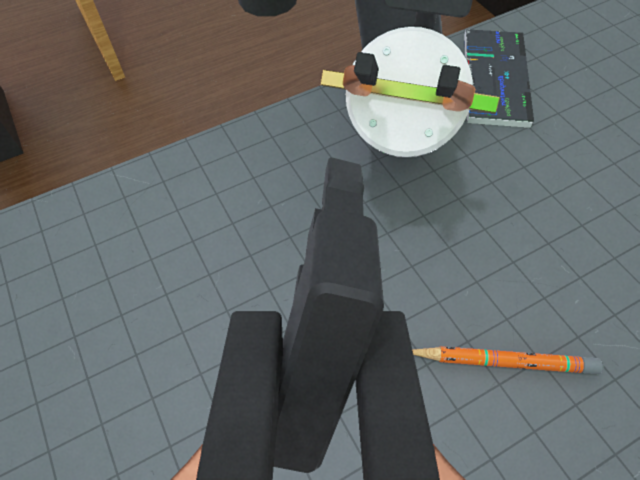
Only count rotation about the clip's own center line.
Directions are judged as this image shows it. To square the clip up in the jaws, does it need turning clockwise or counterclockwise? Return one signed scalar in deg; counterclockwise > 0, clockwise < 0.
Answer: 14
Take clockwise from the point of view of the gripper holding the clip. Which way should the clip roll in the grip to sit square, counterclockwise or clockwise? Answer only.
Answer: counterclockwise
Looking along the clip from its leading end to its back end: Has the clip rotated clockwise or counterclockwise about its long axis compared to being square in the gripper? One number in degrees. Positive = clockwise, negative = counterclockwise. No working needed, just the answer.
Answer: -14
